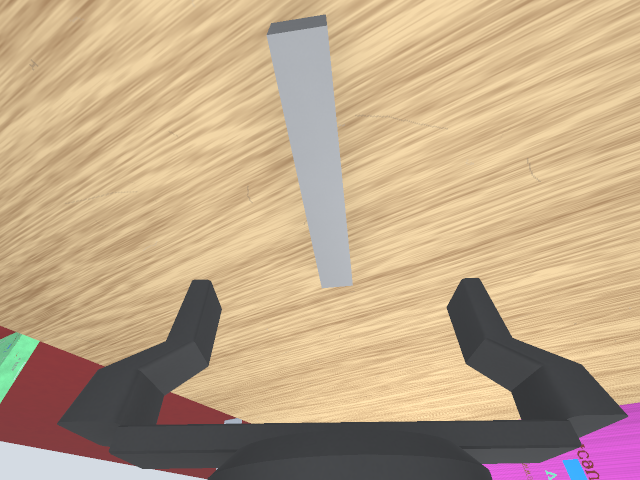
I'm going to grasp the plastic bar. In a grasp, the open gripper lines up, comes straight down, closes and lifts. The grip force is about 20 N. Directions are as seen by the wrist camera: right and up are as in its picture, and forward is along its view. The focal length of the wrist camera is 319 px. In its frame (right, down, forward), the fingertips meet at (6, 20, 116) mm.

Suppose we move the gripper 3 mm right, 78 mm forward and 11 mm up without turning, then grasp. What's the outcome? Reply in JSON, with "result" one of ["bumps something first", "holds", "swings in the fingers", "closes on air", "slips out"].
{"result": "holds"}

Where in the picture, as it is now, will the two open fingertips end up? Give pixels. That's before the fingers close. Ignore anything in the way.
(263, 255) and (404, 254)

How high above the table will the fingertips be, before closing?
8 mm

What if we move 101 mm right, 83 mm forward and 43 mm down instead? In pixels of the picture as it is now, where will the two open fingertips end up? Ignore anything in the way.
(422, 340) and (558, 339)

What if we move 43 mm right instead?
(336, 296) and (571, 294)
